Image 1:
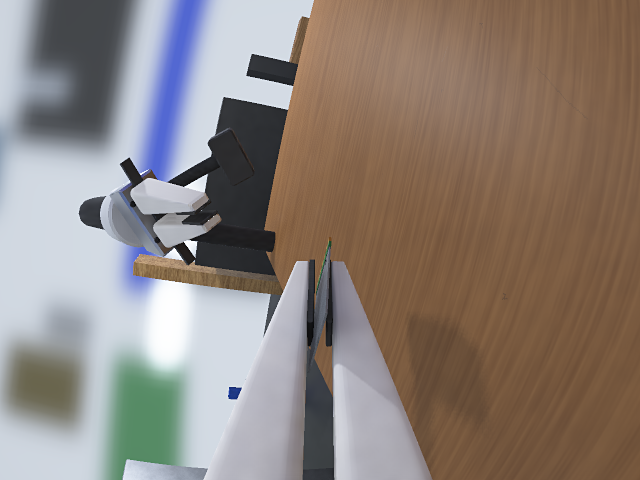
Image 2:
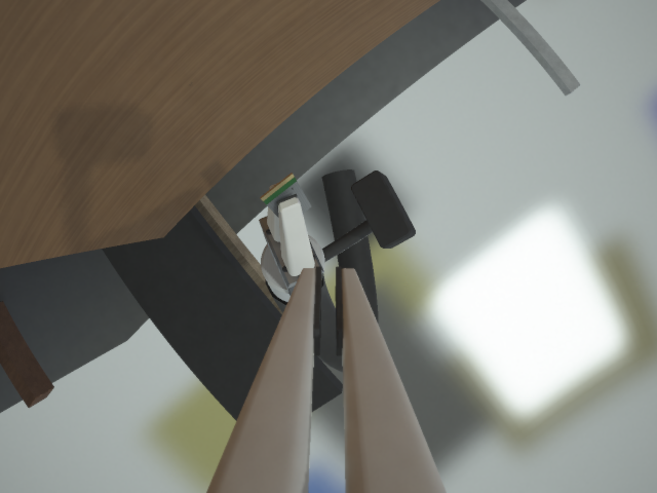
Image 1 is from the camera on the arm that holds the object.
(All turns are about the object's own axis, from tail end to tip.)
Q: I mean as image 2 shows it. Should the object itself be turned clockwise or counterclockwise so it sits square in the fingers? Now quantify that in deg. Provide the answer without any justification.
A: Clockwise, 13°
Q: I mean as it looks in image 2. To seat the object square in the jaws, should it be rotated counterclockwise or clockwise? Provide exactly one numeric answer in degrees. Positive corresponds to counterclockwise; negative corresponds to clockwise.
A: -13
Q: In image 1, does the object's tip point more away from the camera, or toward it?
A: Away
